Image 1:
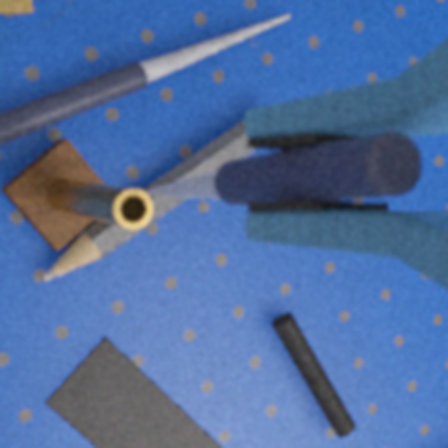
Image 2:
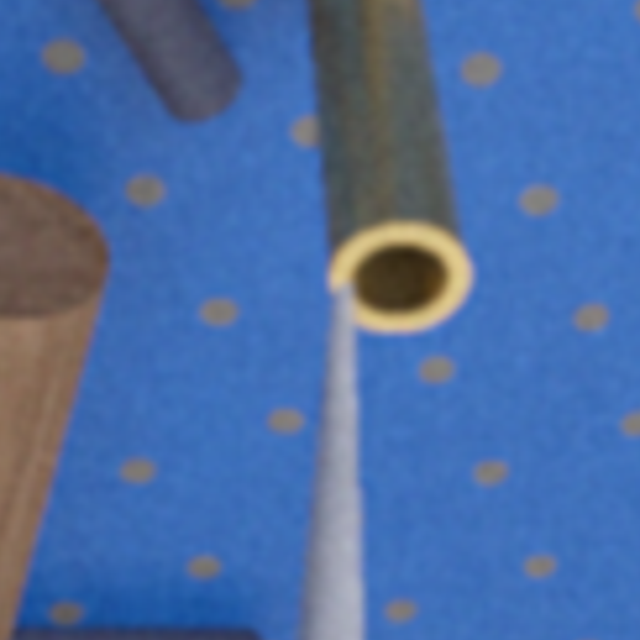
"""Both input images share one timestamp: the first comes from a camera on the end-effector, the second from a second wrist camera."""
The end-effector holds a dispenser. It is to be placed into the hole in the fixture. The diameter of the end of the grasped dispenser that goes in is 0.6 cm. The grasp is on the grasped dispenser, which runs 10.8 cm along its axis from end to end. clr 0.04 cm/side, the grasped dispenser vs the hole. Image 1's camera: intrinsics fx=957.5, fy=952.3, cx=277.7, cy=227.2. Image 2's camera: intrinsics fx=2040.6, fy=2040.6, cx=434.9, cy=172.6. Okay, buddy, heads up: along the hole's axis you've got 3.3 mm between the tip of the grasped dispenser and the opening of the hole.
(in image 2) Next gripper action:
Tilt the dispenser's tail end 6° right and 5° towards the camera, pivoting on its leading end. Move the dispenser 3.7 mm right and 2.6 mm away from the camera. Then guide it straight in.
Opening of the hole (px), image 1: [133, 209]
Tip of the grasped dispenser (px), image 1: [148, 192]
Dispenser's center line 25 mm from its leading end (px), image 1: [183, 188]
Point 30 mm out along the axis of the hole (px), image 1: [186, 220]
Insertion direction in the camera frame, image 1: [-0.49, -0.09, 0.87]
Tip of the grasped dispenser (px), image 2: [342, 289]
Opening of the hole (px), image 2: [399, 279]
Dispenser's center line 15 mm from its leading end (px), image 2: [335, 477]
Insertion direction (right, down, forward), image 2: [-0.10, -0.62, 0.78]
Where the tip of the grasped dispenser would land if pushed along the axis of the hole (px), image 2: [339, 256]
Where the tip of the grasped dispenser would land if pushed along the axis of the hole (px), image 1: [143, 192]
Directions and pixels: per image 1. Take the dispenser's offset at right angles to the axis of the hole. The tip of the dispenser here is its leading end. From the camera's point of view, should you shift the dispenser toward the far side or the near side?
The near side
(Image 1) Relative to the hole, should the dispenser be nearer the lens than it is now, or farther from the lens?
Nearer
